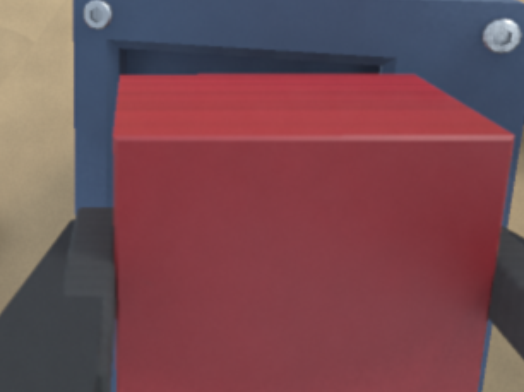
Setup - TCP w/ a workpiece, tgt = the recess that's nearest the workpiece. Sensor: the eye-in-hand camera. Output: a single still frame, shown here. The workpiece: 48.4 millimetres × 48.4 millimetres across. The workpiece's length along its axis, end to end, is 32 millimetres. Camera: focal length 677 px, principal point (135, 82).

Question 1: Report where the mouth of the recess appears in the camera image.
(236, 182)
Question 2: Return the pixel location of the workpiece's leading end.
(260, 208)
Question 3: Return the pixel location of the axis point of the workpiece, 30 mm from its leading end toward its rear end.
(299, 307)
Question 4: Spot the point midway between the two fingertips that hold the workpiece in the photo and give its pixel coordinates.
(277, 232)
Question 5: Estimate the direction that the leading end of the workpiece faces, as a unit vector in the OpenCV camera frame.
[0.01, -0.25, 0.97]
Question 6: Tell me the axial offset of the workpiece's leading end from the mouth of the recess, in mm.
12.0 mm
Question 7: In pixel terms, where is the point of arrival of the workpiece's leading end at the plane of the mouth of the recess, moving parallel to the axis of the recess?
(266, 183)
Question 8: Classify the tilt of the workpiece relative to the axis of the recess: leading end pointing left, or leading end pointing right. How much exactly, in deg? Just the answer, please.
left, 16°
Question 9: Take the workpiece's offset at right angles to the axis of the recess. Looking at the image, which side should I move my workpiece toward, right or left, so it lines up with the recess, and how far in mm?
Left, 5.5 mm
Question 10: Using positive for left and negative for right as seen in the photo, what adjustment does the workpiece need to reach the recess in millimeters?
+5.5 mm
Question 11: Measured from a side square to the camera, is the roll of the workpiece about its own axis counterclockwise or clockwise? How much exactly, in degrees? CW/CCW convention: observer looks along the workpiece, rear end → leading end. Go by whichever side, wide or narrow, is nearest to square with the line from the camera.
clockwise, 22°
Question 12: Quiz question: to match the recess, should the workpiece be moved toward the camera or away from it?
Away from it
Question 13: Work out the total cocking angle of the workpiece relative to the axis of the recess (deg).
16°
